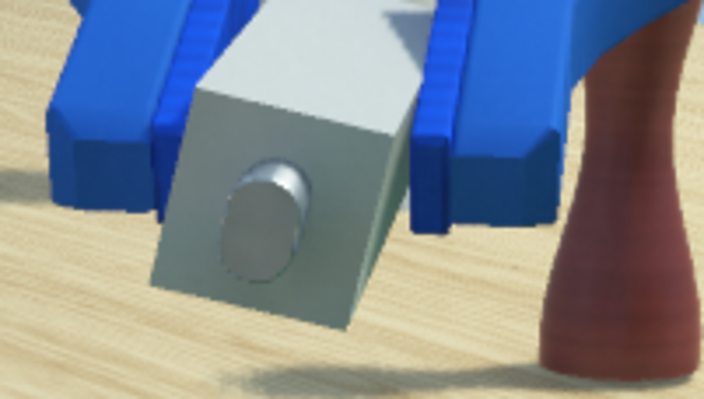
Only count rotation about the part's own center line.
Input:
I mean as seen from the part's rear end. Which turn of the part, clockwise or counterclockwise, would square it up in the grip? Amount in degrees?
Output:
12° clockwise
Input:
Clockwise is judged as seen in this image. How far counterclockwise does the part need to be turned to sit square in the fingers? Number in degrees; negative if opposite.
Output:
12
